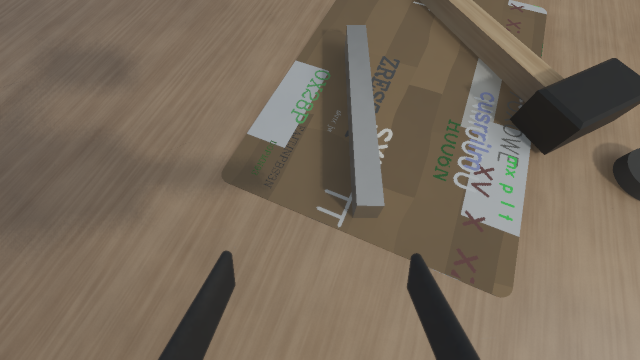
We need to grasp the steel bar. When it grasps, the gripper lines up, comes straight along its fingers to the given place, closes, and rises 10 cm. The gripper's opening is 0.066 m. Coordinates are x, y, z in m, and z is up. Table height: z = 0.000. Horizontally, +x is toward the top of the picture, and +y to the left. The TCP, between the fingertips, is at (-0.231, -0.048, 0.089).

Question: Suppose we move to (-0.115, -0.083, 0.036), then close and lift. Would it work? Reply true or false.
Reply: false

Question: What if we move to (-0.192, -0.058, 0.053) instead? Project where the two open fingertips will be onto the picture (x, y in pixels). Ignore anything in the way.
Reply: (279, 204) and (397, 205)

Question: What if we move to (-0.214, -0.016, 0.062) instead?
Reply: (190, 239) and (323, 241)

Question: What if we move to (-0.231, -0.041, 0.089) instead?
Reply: (215, 267) and (388, 270)

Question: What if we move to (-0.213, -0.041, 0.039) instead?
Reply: (250, 247) and (365, 249)
